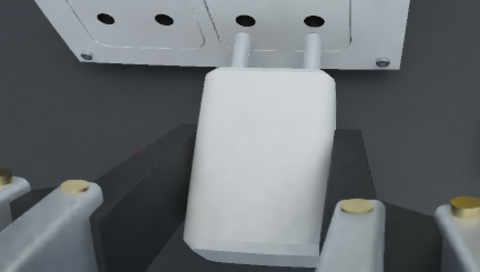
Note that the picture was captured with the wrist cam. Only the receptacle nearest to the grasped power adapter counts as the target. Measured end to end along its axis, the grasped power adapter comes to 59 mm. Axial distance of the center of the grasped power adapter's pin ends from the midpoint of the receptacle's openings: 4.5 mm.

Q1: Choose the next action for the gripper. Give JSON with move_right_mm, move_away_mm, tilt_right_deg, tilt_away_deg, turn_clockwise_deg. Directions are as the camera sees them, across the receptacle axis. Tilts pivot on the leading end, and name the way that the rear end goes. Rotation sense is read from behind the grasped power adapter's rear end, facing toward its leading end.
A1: {"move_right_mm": -0.1, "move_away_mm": -0.4, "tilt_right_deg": 0, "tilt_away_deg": 0, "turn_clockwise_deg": 0}
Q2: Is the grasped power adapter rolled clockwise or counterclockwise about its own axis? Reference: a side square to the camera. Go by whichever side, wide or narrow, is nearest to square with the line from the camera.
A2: Counterclockwise
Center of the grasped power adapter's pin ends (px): [278, 35]
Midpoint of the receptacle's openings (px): [279, 21]
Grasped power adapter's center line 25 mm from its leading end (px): [270, 121]
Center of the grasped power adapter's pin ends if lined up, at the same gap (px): [278, 35]
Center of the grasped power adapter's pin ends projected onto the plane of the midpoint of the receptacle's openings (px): [279, 22]
